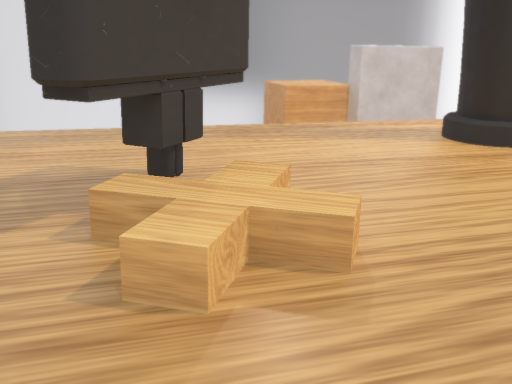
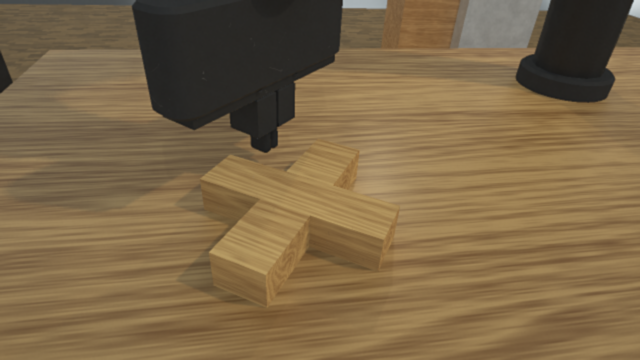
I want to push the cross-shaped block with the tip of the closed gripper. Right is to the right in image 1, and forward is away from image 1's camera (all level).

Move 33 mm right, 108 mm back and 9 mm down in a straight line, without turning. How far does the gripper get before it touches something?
About 19 mm
